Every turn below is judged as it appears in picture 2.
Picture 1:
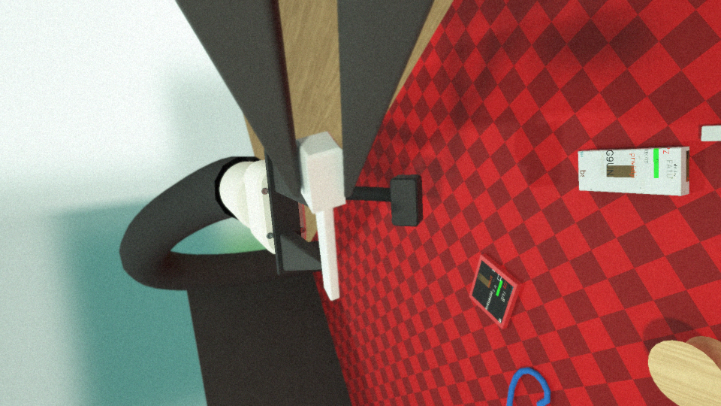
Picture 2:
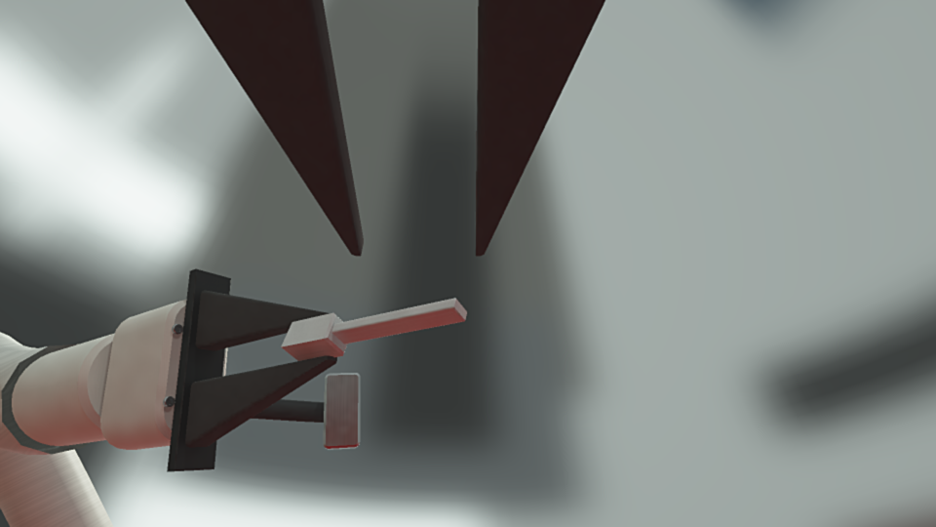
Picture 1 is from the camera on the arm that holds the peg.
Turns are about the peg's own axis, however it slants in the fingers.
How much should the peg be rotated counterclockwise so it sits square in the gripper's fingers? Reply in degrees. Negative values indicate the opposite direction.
25.2
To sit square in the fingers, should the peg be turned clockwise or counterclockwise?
counterclockwise
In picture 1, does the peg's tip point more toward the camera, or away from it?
away
